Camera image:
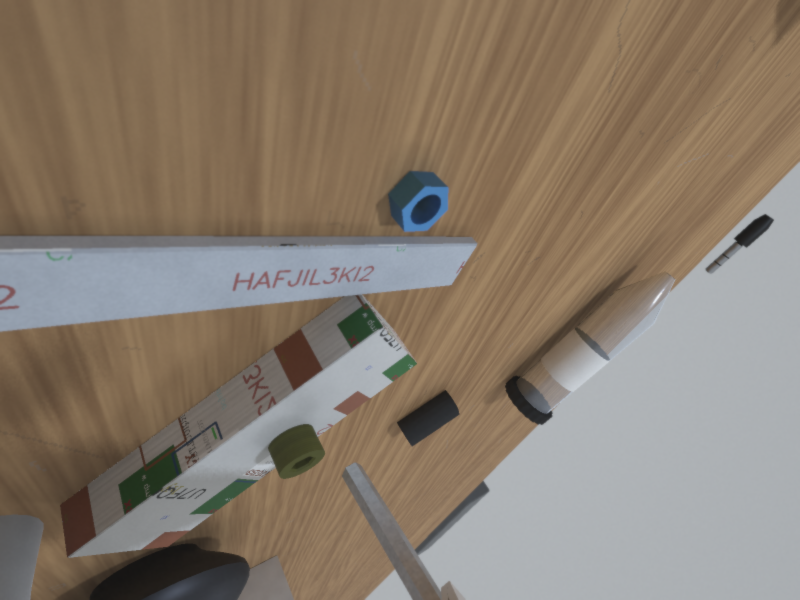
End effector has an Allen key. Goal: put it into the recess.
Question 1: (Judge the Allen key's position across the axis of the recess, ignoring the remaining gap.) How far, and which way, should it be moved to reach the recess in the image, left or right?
12.1 mm left
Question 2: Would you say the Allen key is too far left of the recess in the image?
No
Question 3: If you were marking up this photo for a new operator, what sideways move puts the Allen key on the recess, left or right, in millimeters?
Left, 12.1 mm
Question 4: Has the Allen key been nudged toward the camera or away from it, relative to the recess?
Away from it
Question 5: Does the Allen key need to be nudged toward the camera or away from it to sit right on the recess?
Toward it
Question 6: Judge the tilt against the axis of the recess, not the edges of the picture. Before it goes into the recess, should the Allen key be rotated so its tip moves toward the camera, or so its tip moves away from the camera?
It should be rotated so its tip moves toward the camera.
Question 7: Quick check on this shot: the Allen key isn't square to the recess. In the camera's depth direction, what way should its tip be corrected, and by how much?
Toward the camera, 18°
